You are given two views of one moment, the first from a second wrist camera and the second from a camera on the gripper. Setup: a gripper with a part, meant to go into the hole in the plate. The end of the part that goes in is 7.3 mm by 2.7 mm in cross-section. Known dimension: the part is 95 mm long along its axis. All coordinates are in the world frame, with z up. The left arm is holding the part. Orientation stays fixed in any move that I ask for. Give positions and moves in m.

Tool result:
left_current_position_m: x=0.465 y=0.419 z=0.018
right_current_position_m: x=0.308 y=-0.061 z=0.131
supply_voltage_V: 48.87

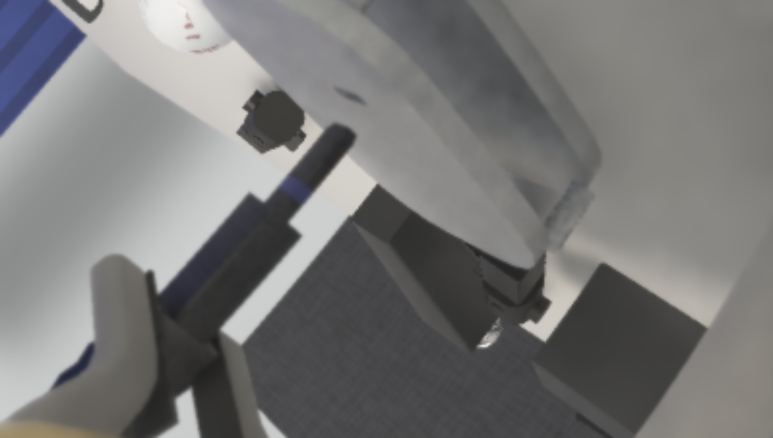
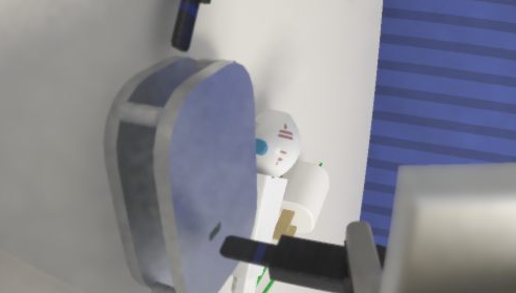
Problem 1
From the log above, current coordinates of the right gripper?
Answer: x=0.308 y=-0.061 z=0.131
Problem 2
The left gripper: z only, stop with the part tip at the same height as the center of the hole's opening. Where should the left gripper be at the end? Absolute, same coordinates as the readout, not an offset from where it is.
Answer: x=0.465 y=0.419 z=0.013
